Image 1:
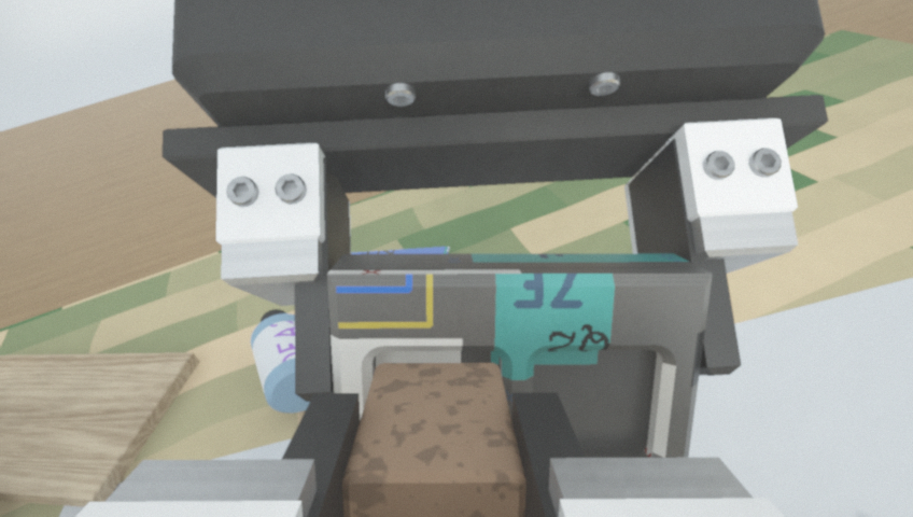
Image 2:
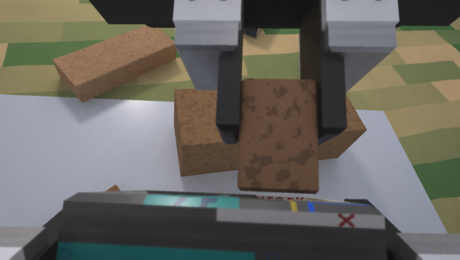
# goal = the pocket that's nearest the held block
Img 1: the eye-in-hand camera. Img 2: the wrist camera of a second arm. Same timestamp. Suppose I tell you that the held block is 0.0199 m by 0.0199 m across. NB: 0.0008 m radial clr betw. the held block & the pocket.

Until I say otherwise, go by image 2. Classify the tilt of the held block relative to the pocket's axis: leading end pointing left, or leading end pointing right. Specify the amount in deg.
0°
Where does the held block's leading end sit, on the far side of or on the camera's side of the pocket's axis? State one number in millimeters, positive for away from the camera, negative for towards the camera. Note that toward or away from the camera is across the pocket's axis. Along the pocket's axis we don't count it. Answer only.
0
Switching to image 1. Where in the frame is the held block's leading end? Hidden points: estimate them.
(437, 416)
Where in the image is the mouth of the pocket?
(437, 414)
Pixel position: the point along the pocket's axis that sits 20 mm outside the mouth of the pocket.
(435, 493)
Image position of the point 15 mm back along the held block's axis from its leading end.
(436, 473)
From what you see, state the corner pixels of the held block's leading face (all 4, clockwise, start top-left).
(380, 365), (494, 365), (492, 465), (383, 465)
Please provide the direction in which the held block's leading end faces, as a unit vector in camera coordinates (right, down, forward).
[-0.01, -0.25, 0.97]
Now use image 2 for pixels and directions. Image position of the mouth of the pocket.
(273, 197)
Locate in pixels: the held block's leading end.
(273, 191)
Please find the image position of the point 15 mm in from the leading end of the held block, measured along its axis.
(274, 138)
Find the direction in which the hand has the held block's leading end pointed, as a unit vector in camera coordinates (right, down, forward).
[-0.04, 0.98, -0.19]
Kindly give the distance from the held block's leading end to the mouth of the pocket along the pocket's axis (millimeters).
1
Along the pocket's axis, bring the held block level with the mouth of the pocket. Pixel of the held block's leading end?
(273, 197)
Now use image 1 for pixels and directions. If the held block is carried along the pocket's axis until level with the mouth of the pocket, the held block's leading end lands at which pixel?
(437, 412)
